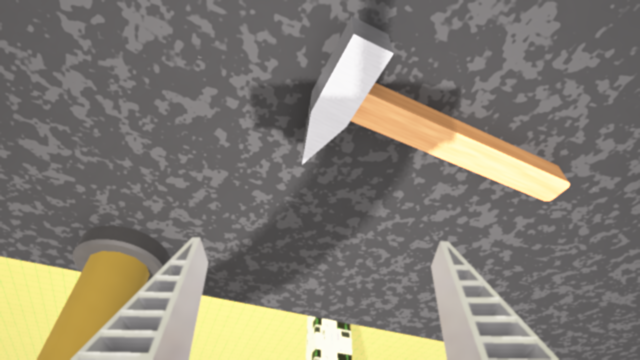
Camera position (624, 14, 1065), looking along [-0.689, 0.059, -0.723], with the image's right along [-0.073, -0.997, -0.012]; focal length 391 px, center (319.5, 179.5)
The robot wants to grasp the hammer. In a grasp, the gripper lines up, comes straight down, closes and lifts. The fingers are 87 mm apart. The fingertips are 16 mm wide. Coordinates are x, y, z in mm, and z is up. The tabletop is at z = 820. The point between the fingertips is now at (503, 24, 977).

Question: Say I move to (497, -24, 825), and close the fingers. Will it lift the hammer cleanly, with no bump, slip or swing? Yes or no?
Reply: No

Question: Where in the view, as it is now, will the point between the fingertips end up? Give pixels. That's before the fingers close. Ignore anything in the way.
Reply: (396, 64)

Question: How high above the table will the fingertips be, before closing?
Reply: 5 mm
